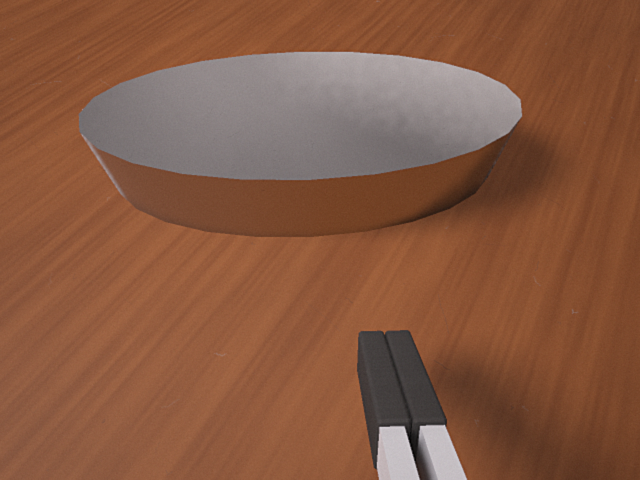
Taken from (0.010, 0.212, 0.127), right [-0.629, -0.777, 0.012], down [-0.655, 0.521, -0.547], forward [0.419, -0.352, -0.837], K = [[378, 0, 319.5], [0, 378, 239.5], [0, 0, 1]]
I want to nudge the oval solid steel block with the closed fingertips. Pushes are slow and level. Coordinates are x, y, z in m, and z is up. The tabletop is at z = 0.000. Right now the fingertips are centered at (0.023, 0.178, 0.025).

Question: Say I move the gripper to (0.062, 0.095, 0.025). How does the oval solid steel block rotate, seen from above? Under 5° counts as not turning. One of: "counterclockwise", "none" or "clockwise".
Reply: counterclockwise

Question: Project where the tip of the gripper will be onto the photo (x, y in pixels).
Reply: (464, 139)

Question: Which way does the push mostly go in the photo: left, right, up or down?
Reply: up

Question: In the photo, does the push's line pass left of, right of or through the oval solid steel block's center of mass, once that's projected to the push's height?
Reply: Right of it

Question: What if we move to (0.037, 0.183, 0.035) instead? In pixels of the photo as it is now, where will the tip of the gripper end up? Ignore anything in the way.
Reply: (334, 307)

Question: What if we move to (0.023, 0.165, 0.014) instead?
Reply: (406, 337)
